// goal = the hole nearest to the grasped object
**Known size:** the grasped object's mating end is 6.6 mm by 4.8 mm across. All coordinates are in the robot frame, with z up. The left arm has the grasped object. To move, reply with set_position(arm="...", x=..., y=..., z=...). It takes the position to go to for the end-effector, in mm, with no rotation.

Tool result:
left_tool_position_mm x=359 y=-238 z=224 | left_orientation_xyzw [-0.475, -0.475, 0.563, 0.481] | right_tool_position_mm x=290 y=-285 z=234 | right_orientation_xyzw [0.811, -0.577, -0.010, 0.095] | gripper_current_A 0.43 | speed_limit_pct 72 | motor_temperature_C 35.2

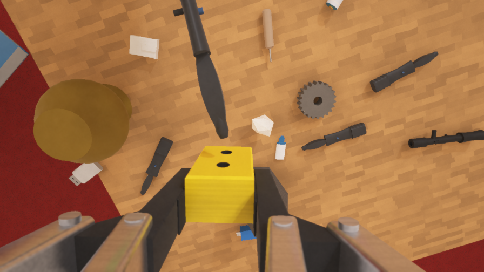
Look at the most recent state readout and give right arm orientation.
[0.811, -0.577, -0.010, 0.095]
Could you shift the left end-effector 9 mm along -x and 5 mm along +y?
set_position(arm="left", x=350, y=-233, z=224)
